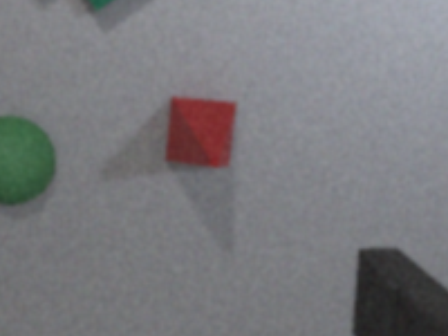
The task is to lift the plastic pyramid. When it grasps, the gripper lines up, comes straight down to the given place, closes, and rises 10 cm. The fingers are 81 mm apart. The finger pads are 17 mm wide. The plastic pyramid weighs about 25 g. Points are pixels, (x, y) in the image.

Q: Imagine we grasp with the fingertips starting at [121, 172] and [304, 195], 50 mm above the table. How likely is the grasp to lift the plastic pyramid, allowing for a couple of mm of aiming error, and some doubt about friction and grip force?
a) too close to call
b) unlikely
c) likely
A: a
